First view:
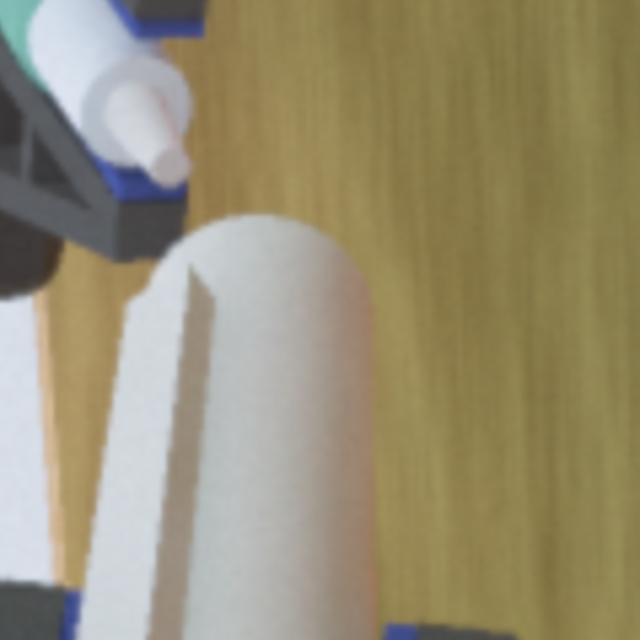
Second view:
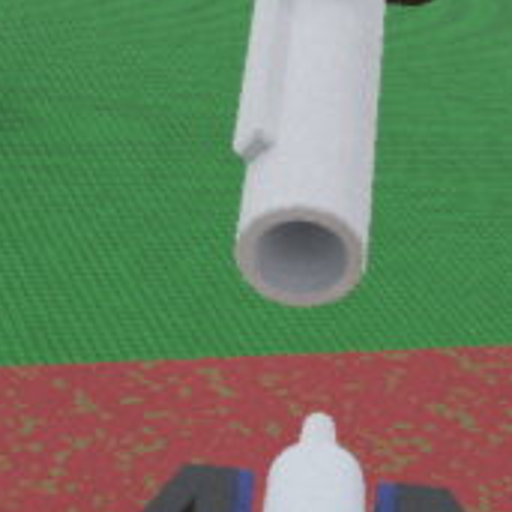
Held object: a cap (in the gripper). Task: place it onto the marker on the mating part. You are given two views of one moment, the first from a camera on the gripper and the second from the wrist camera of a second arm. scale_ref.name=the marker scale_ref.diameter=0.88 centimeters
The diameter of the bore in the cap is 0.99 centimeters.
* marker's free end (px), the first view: (170, 167)
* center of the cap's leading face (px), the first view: (257, 321)
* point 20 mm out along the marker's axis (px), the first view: (250, 292)
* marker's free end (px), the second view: (318, 426)
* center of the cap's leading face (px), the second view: (300, 258)
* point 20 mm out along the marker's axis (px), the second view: (324, 329)
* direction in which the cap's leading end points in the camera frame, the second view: [-0.10, 0.76, -0.64]
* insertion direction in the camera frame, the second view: [-0.07, 0.54, -0.84]
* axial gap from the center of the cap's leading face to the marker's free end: 30 mm
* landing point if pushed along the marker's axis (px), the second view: (287, 395)
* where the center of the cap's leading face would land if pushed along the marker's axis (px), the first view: (134, 124)
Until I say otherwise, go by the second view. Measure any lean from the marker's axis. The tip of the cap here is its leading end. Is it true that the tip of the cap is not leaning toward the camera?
Yes
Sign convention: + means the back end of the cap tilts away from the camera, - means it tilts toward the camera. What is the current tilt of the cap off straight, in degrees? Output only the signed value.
-17
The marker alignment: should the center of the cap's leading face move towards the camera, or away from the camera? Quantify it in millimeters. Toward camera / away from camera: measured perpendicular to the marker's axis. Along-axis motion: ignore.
away, 3 mm
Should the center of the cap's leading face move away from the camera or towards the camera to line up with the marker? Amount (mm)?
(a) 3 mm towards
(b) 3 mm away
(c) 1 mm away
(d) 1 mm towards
b
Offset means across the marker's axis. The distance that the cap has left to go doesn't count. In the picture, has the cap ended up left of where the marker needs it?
Yes
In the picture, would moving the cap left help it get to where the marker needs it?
No
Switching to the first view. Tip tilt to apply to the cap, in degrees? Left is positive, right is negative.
+17°
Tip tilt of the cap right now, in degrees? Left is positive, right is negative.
-17°
